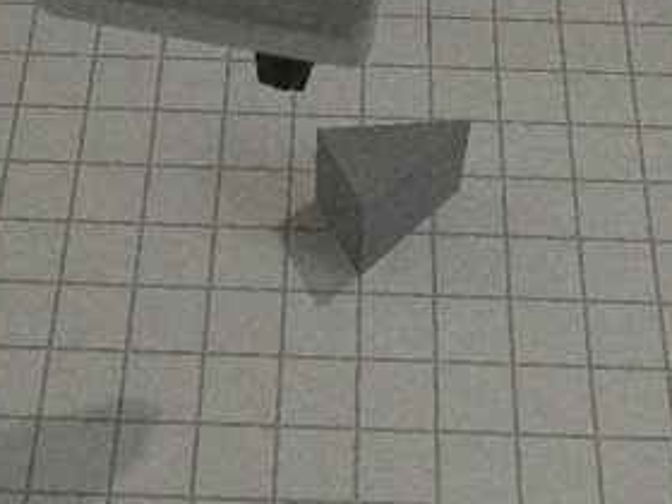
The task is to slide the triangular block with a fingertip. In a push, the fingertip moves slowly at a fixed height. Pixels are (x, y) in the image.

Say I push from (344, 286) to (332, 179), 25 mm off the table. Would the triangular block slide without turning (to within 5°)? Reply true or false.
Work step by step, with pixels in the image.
In the image, it goes mostly up.
The center of mass is at (381, 188). Projected to the push's height, it's at (381, 183).
The push's line passes left of the center of mass.
Pushing up, left of the center of mass, turns it clockwise.
Answer: false
